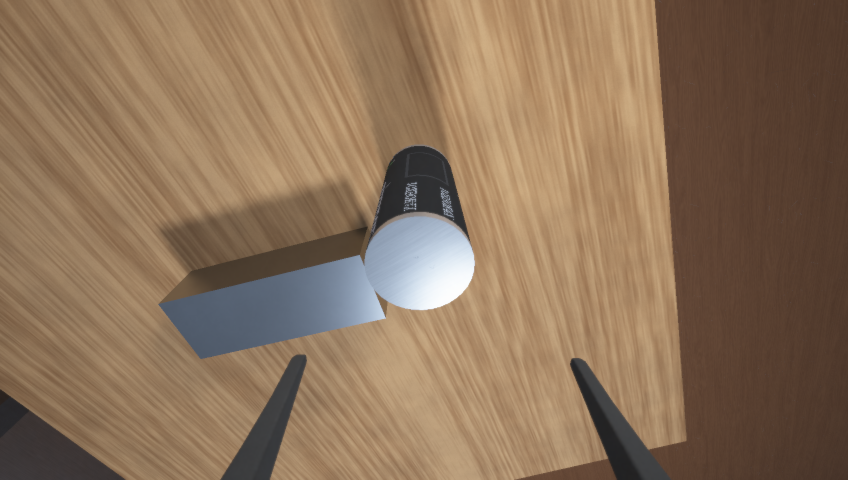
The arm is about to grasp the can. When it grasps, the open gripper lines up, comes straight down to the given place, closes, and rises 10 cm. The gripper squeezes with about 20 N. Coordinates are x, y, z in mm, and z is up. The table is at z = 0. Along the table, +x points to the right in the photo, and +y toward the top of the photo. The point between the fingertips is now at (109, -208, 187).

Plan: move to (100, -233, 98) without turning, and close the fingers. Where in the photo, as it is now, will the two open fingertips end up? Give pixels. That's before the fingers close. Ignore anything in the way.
(337, 277) and (495, 280)

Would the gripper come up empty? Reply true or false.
true
